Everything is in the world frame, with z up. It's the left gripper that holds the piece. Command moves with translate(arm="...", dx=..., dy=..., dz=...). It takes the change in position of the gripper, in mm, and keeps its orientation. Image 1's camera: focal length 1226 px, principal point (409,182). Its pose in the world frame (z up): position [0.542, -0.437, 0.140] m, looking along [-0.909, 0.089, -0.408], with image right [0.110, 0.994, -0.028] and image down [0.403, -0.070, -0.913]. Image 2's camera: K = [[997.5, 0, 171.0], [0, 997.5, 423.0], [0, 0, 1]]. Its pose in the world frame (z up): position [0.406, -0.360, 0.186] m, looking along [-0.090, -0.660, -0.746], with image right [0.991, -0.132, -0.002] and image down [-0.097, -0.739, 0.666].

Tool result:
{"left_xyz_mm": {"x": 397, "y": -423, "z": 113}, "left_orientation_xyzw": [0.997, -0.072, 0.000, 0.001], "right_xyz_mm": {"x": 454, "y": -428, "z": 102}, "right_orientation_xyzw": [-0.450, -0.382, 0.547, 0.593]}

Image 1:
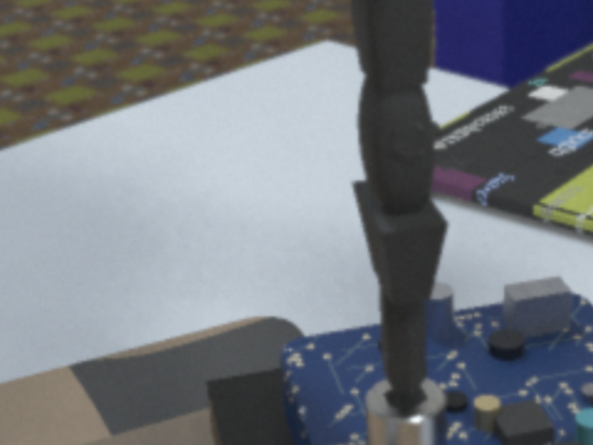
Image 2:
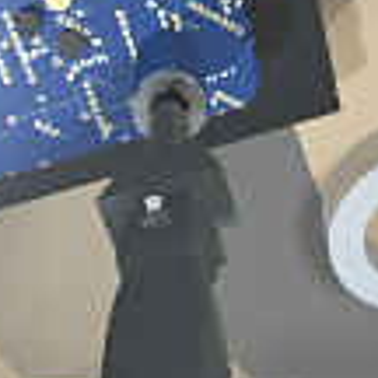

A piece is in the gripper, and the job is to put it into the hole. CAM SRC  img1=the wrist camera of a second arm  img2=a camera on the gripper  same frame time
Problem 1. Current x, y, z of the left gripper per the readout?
{"x": 397, "y": -423, "z": 113}
